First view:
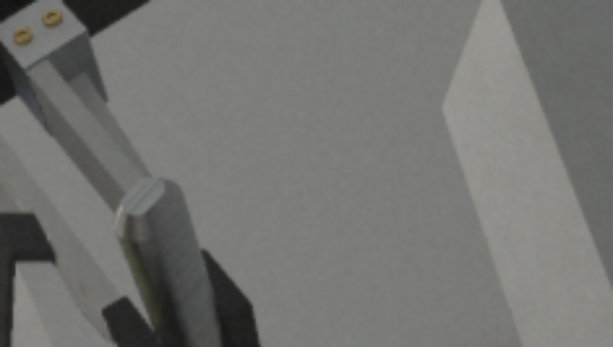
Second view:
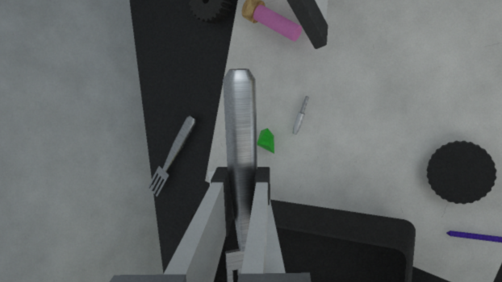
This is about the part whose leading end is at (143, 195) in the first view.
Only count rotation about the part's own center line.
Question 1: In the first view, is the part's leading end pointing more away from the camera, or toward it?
toward
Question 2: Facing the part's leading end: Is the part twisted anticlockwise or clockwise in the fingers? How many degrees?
18 degrees anticlockwise
